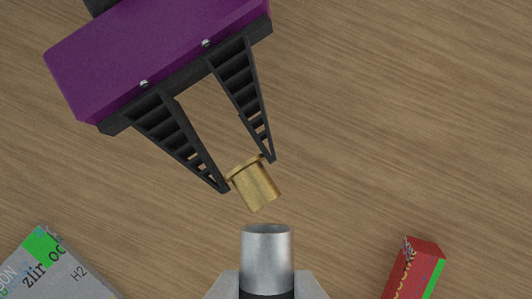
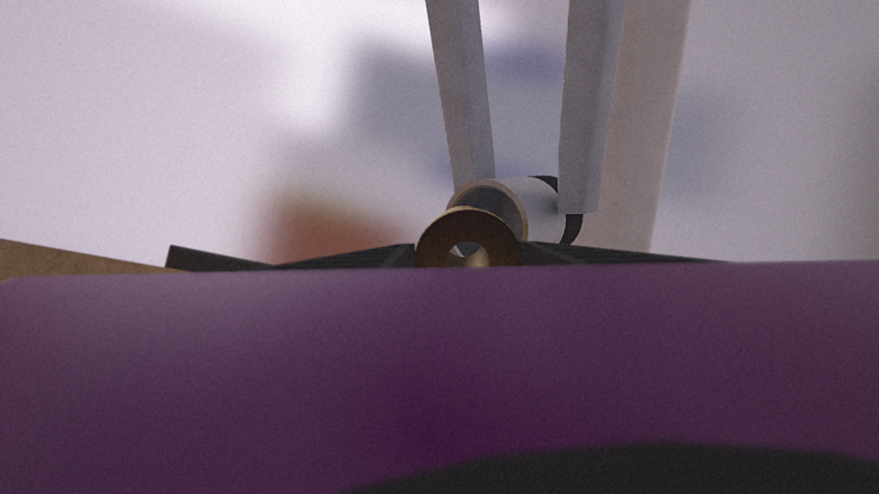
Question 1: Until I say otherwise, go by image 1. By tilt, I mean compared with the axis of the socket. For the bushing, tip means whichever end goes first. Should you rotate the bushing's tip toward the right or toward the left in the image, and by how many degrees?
Toward the left, 33°

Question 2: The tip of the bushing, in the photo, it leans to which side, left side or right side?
right

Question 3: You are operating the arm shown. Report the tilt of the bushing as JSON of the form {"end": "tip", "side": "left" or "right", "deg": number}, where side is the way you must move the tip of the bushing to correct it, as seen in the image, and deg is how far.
{"end": "tip", "side": "left", "deg": 33}

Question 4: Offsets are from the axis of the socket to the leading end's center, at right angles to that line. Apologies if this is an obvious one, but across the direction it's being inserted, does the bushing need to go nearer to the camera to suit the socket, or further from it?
nearer

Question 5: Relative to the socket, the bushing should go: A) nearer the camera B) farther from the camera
A

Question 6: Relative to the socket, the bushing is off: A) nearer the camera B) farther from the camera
B

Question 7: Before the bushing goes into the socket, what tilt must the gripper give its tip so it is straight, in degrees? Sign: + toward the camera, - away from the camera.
-8°

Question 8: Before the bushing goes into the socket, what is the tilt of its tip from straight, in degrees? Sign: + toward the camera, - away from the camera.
+8°

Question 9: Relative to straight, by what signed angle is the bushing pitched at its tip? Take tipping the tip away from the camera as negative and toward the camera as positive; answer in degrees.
+8°
